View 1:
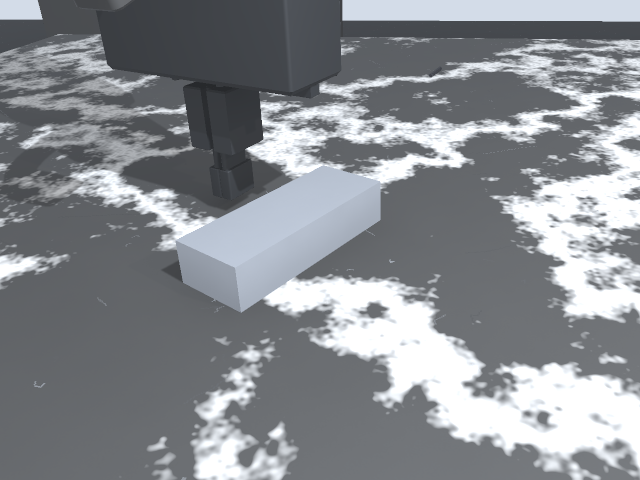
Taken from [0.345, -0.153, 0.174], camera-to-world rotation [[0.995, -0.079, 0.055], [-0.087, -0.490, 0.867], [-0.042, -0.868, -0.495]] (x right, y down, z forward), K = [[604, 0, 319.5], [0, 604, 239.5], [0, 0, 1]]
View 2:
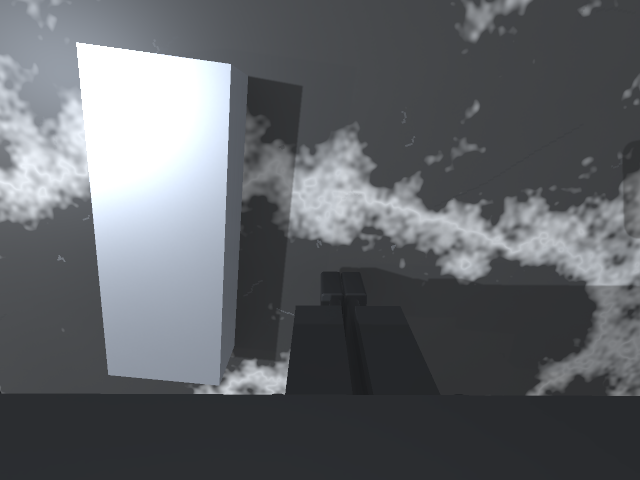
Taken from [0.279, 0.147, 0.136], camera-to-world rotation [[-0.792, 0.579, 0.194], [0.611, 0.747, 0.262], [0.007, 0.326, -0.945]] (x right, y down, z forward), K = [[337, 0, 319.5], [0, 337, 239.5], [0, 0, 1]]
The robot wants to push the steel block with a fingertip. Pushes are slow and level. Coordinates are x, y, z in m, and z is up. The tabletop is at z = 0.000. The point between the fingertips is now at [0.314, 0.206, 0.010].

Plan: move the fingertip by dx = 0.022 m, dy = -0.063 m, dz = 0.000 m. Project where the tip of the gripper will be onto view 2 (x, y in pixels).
[195, 212]

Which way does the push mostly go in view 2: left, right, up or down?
left

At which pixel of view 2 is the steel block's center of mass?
[175, 232]

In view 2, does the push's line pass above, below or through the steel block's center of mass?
Above it

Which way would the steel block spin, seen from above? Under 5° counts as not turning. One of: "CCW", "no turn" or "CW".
CCW
